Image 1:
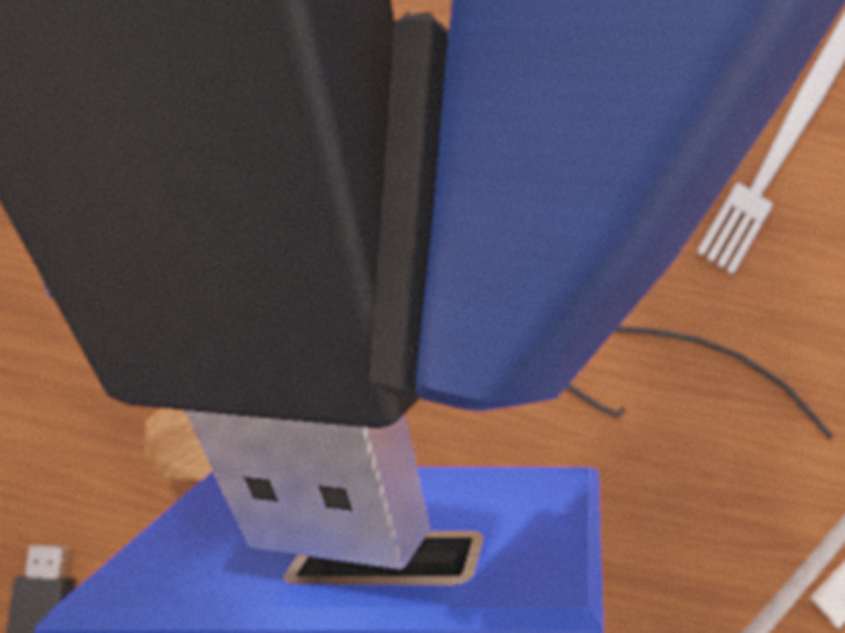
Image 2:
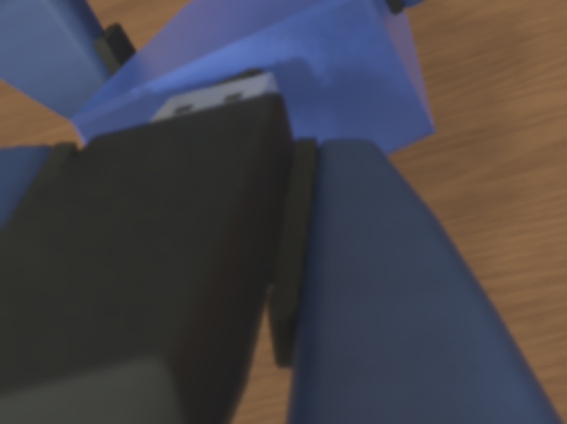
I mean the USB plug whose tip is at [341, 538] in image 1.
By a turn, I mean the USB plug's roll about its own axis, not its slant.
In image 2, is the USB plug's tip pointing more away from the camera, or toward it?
Away
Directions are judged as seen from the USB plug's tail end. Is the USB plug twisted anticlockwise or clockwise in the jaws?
Anticlockwise
